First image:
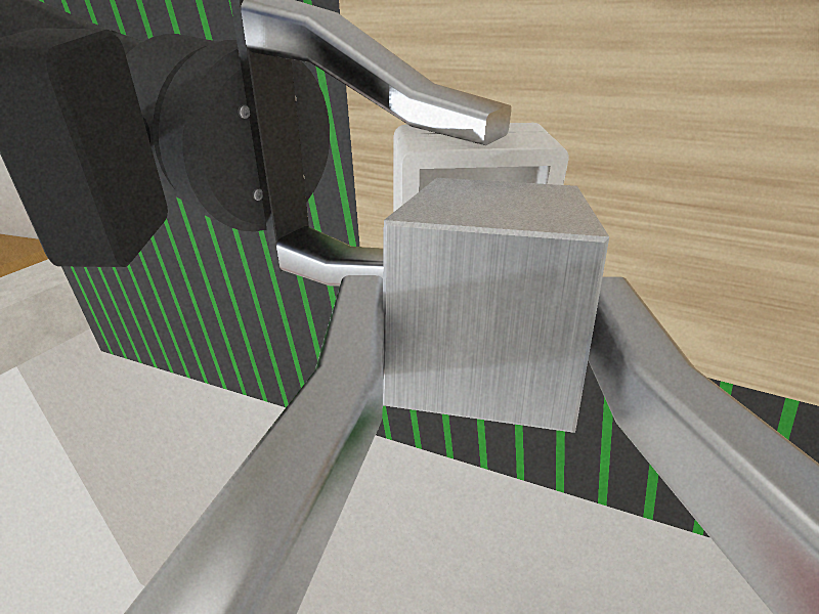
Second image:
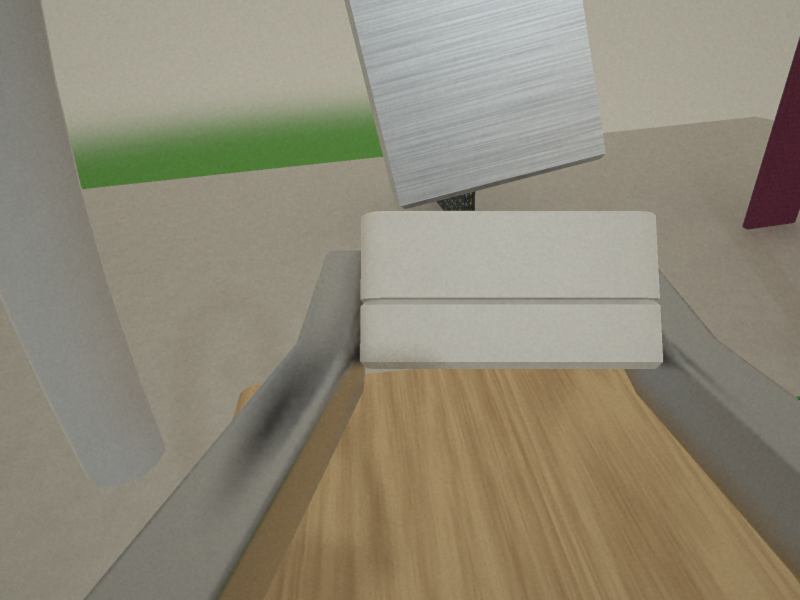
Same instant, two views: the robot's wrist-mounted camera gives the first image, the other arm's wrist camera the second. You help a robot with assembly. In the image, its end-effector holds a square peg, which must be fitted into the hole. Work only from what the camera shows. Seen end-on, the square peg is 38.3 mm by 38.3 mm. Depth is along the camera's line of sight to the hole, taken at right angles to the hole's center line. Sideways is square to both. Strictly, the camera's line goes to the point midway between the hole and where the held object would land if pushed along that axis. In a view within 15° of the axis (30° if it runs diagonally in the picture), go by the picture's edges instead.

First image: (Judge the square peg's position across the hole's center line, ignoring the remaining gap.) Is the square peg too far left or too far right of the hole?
right
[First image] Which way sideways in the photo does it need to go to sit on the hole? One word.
left
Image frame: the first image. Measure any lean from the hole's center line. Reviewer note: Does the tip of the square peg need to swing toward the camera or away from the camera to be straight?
The tip needs to swing 22° toward the camera.
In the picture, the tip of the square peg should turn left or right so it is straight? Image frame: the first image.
left
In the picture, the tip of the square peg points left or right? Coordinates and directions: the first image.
right
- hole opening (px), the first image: x=479, y=227
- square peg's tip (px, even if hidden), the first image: x=498, y=248
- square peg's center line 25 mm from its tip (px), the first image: x=494, y=273
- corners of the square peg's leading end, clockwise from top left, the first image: x=439, y=180, x=573, y=188, x=555, y=313, x=433, y=300
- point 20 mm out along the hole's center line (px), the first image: x=495, y=260
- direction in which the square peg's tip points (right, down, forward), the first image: [0.21, -0.35, 0.91]
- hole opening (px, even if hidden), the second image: x=486, y=242
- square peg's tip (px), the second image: x=482, y=184
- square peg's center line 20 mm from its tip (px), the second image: x=462, y=89
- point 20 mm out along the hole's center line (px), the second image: x=484, y=150
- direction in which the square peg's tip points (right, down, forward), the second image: [0.24, 0.94, 0.22]
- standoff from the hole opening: 1.3 cm
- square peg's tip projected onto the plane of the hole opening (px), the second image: x=483, y=245
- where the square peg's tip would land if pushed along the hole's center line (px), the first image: x=488, y=227
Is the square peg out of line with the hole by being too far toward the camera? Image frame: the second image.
No
